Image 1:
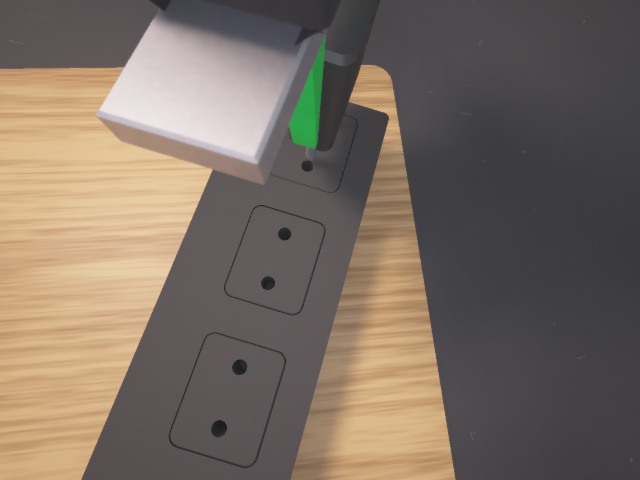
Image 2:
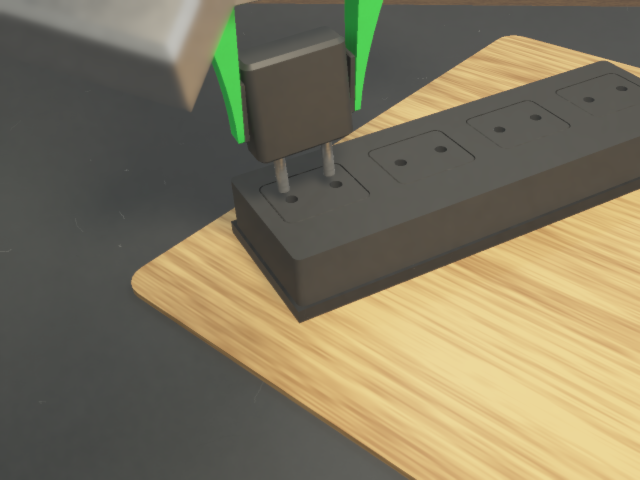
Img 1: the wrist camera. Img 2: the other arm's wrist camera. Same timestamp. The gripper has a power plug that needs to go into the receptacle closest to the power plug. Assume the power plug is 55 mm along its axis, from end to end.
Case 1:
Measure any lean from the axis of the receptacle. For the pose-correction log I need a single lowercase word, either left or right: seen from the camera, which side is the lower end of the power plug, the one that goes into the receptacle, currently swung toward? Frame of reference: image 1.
left
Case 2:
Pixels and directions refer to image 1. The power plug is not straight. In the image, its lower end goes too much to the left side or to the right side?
left
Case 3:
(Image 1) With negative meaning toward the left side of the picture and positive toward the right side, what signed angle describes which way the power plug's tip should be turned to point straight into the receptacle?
+2.1°
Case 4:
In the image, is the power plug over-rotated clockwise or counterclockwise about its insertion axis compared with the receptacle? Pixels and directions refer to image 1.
clockwise
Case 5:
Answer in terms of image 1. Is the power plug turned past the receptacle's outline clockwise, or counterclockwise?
clockwise
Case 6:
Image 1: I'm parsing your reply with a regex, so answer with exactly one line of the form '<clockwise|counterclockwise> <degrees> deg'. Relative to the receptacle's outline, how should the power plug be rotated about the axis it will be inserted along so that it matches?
counterclockwise 1.6 deg
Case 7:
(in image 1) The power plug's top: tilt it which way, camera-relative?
Toward the camera.
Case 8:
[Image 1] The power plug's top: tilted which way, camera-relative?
Away from the camera.
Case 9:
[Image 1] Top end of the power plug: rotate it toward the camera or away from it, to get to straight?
Toward
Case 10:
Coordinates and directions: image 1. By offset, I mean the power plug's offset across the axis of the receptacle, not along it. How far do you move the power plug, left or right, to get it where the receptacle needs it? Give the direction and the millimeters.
1 mm left
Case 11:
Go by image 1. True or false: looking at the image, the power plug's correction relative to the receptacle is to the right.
False
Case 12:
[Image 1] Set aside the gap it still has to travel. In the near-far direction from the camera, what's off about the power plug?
It's too far from the camera.
